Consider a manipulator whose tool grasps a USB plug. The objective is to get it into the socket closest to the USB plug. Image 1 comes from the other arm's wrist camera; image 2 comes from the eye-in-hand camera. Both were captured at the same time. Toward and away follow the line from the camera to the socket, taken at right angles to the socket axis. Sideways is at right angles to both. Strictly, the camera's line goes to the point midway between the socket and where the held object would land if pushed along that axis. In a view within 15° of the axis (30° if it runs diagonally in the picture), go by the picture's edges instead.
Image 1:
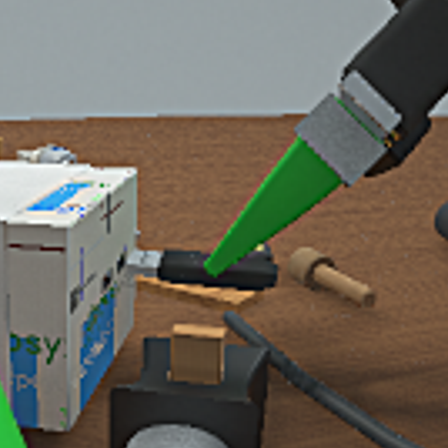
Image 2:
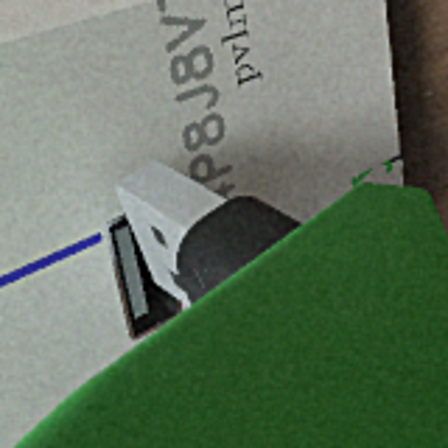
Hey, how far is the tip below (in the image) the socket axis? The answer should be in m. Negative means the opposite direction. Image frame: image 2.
-0.0042

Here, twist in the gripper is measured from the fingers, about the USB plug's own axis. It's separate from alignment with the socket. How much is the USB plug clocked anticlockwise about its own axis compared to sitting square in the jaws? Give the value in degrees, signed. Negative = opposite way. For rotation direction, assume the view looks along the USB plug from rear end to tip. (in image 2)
21

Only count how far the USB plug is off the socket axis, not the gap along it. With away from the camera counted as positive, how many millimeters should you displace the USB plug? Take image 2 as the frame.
3.7 mm

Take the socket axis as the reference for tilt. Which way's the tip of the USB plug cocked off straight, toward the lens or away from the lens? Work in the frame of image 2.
Toward

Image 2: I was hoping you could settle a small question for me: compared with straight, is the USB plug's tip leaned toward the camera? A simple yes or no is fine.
Yes

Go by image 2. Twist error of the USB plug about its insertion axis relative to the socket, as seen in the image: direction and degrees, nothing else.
counterclockwise 10°

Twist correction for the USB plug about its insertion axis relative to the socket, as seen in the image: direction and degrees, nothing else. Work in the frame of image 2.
clockwise 10°

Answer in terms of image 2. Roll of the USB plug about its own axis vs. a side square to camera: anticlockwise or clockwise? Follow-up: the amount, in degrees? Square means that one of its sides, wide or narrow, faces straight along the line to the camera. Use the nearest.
26° clockwise
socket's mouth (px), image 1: [121, 262]
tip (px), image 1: [129, 261]
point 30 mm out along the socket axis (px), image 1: [206, 269]
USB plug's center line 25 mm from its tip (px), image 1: [198, 268]
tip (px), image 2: [155, 221]
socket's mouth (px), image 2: [145, 271]
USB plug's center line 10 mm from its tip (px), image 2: [218, 262]
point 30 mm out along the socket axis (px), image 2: [352, 406]
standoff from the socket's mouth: 0.0017 m
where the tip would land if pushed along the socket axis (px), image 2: [145, 215]
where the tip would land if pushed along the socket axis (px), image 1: [124, 261]

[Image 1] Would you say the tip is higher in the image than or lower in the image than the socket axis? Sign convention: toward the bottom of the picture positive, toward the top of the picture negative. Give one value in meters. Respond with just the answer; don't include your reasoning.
-0.0004

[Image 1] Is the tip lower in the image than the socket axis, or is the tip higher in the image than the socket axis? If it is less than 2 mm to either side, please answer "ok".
ok
